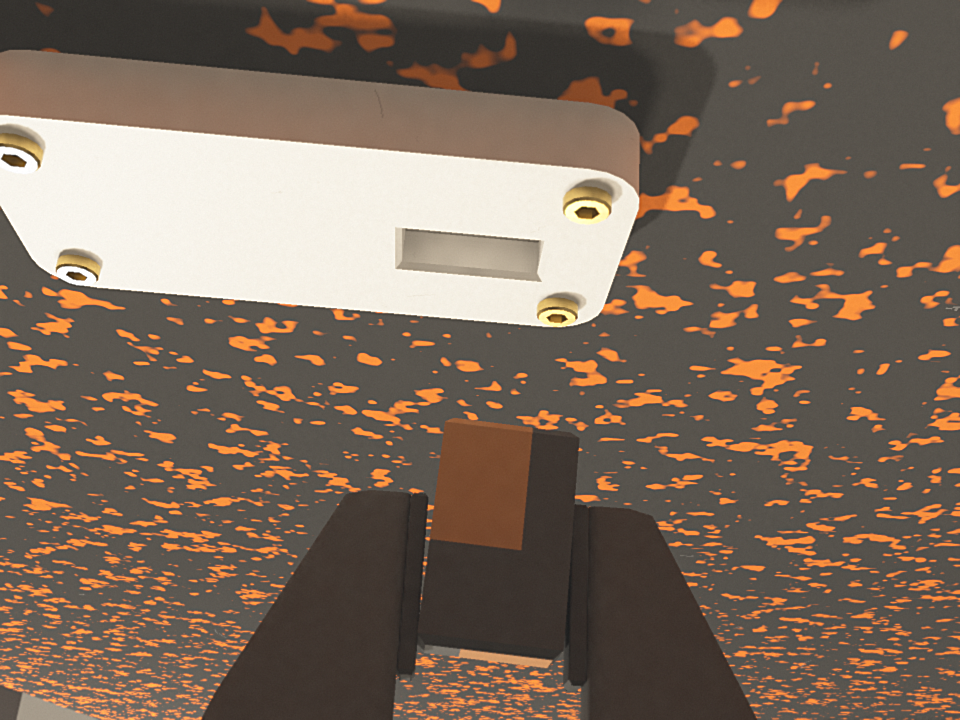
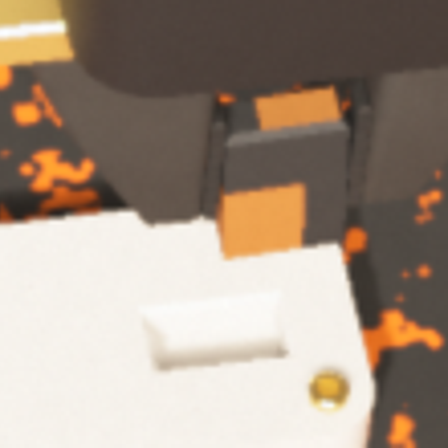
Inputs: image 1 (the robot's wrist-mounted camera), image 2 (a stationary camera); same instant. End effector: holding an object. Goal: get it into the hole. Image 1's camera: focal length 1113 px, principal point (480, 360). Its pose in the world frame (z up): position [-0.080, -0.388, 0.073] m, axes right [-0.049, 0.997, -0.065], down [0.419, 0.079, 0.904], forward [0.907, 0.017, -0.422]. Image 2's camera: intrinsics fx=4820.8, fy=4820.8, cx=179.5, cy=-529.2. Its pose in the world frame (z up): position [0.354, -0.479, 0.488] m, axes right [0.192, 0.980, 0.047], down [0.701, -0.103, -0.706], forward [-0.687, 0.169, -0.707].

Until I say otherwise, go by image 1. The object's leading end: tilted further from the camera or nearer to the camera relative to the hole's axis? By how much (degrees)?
0.0°
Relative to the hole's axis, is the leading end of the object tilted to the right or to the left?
Right
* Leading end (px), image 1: (510, 432)
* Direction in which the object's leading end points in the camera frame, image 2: [-0.01, 0.70, 0.71]
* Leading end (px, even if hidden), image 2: (278, 235)
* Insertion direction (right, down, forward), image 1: [0.06, -0.90, 0.42]
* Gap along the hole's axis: 21 mm
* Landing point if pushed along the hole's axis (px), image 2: (267, 337)
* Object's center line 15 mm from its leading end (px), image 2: (280, 158)
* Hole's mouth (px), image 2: (217, 332)
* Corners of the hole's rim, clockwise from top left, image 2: (146, 312), (277, 296), (289, 351), (157, 367)
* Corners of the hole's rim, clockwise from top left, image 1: (401, 231), (544, 244), (536, 278), (401, 266)
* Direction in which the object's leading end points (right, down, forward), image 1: [0.11, -0.90, 0.42]
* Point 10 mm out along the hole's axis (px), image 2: (222, 283)
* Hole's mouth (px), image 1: (471, 255)
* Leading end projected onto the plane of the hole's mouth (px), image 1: (519, 266)
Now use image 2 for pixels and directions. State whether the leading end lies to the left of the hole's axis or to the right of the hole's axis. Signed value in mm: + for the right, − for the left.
6
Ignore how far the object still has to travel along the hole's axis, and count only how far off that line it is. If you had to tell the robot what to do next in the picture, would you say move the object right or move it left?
I'd say move it left.
